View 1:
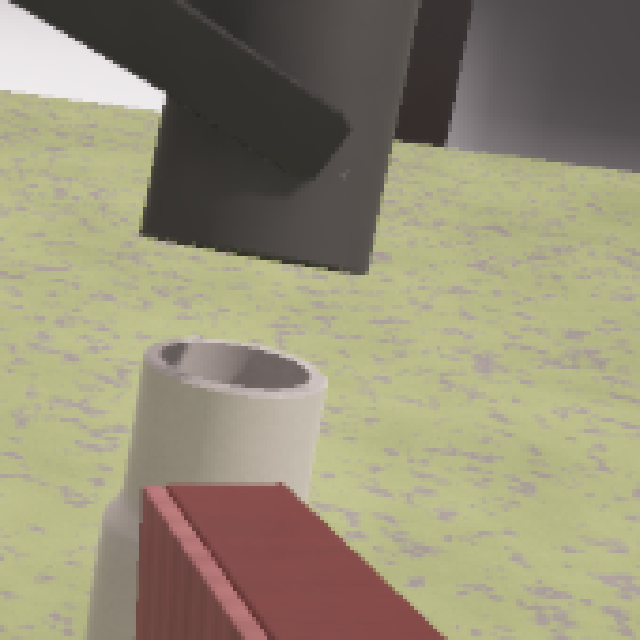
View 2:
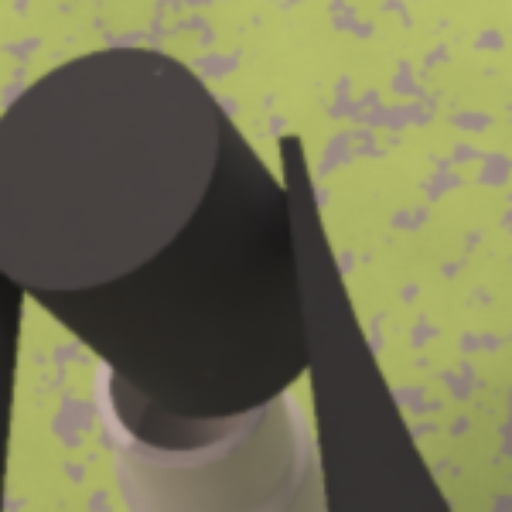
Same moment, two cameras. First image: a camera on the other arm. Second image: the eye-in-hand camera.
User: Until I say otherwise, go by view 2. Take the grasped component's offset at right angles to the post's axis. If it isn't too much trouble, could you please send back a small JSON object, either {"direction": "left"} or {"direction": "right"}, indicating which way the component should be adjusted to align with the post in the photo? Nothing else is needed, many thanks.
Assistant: {"direction": "left"}
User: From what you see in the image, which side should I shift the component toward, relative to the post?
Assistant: The left
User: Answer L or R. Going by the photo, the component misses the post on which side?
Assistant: R
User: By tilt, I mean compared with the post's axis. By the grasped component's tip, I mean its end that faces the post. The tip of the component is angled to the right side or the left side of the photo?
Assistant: It is angled to the right side.
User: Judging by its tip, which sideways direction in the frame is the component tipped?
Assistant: Right
